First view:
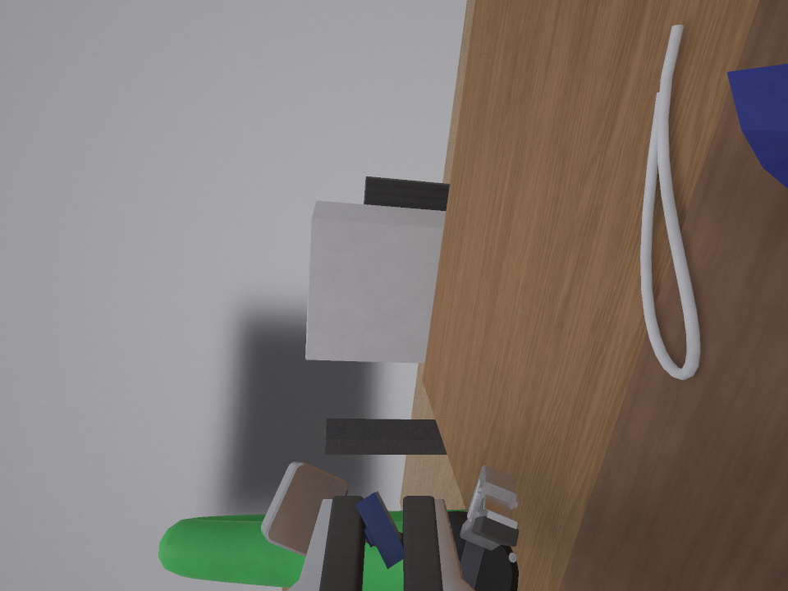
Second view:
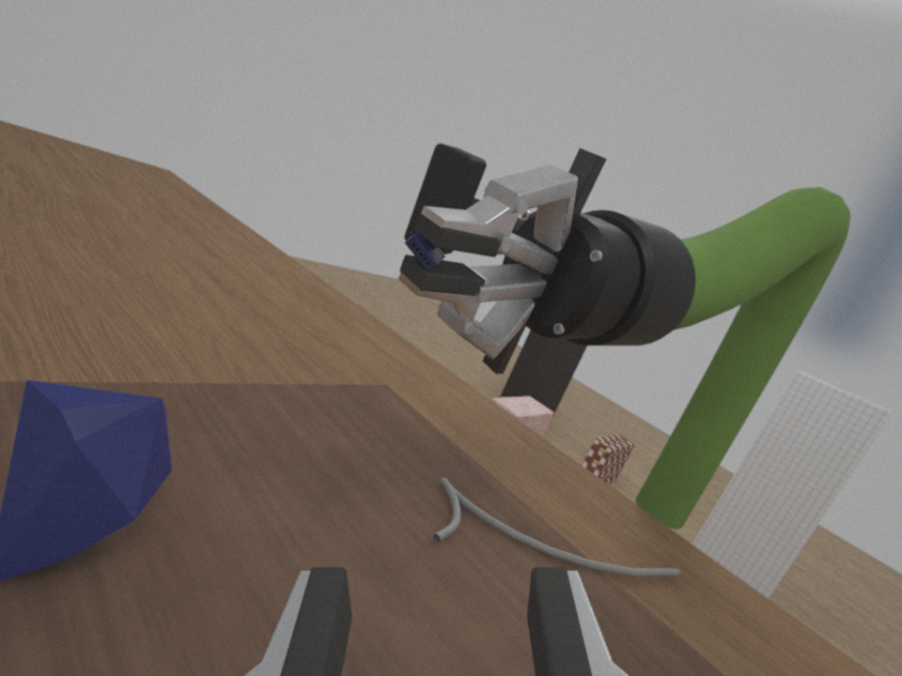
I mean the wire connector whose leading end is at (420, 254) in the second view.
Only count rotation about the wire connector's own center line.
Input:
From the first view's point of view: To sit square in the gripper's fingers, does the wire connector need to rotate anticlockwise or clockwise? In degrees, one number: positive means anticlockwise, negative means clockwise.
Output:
-30
